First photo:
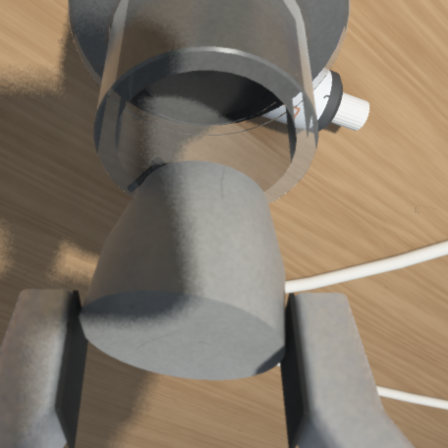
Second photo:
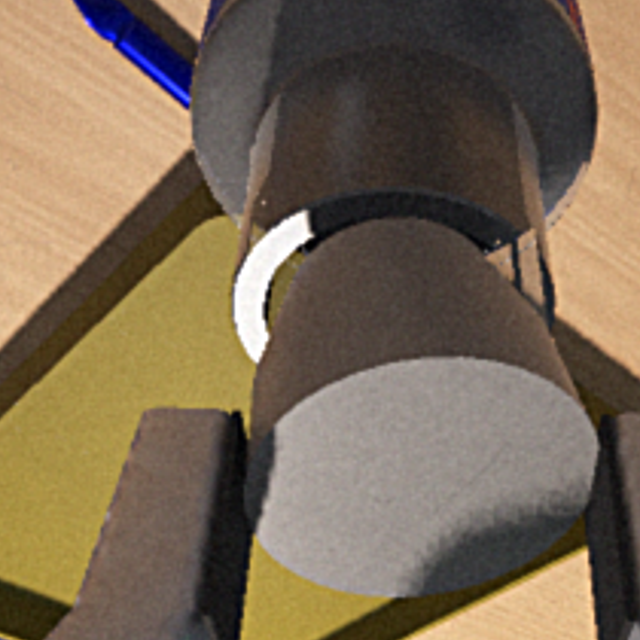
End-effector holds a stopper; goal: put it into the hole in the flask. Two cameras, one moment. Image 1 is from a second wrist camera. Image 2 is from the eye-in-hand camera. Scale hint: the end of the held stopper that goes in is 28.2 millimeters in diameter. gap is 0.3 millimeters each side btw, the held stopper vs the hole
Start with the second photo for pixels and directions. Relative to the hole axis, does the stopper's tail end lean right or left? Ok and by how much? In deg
7° right
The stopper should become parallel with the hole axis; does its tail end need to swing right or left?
left
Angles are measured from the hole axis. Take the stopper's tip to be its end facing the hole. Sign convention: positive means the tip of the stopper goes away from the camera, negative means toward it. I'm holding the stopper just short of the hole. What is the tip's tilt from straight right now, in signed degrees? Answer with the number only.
6
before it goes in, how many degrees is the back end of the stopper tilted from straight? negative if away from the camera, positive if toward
+6°
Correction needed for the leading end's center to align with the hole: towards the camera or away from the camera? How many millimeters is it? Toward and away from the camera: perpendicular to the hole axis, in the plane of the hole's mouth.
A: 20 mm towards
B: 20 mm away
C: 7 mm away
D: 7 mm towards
C
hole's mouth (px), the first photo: (205, 147)
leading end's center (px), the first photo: (203, 204)
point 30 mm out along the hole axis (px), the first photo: (202, 306)
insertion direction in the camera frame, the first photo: [0.03, -0.82, 0.57]
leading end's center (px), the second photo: (392, 305)
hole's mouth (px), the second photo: (394, 318)
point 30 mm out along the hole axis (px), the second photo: (392, 553)
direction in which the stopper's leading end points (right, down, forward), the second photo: [-0.14, -0.68, 0.72]
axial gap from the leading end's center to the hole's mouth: 5 mm
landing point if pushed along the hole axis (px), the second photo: (392, 269)
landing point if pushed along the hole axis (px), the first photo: (204, 180)
